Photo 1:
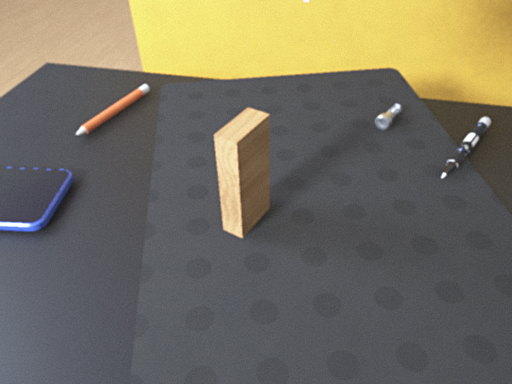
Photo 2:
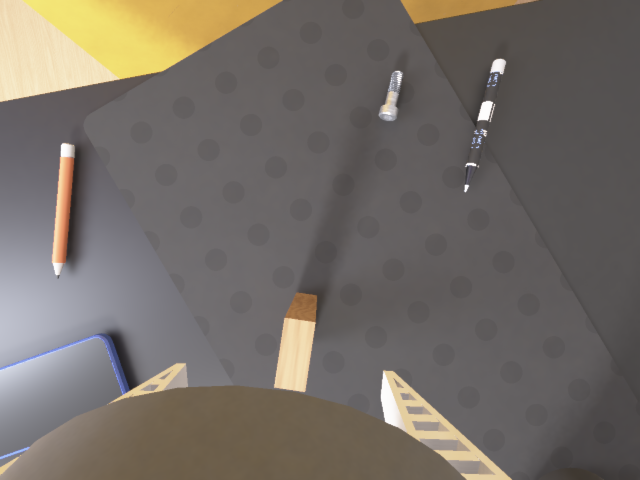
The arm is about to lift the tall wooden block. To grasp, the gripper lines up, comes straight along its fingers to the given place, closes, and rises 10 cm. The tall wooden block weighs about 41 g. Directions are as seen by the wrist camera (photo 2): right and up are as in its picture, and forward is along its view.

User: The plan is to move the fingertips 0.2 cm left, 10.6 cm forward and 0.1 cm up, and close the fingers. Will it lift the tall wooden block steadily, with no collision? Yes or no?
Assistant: Yes

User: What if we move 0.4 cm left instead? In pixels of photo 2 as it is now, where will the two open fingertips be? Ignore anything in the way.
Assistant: (175, 377) and (370, 384)
